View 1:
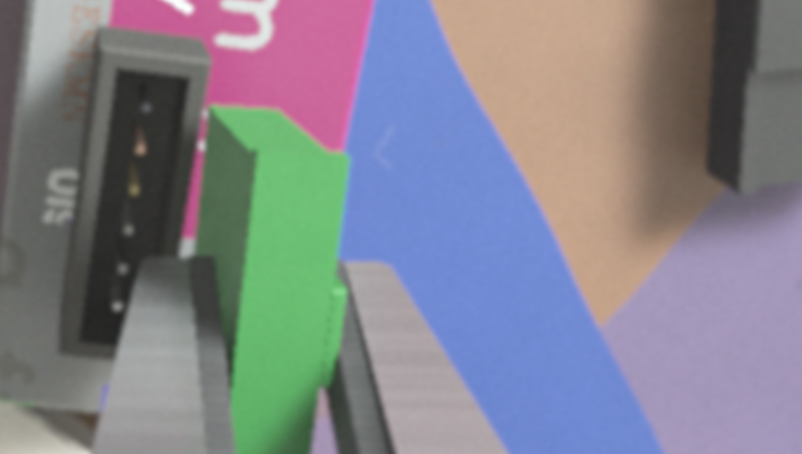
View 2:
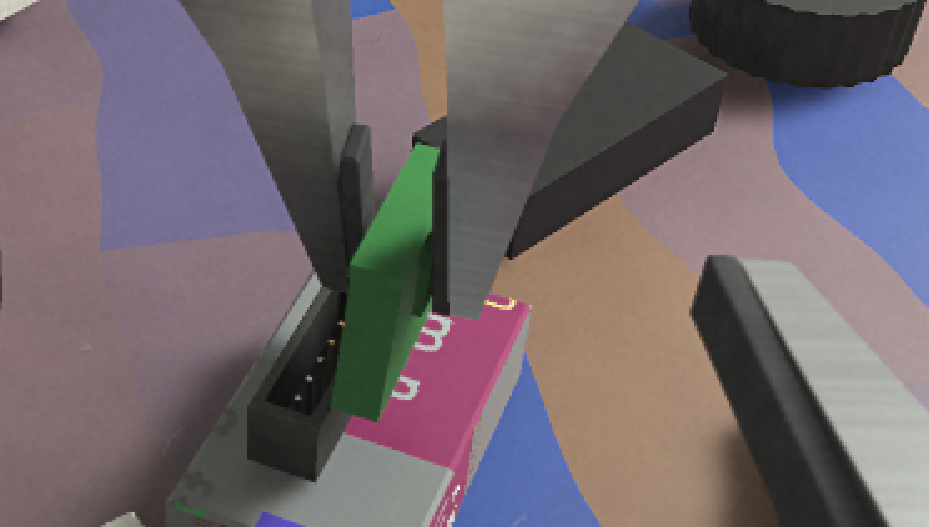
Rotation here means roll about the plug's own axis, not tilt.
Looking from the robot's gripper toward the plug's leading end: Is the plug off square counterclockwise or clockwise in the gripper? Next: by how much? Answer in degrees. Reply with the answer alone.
clockwise, 3°
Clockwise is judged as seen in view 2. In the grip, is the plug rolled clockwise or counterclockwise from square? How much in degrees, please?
clockwise, 3°
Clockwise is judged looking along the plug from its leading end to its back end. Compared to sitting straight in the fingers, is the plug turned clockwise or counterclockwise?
counterclockwise
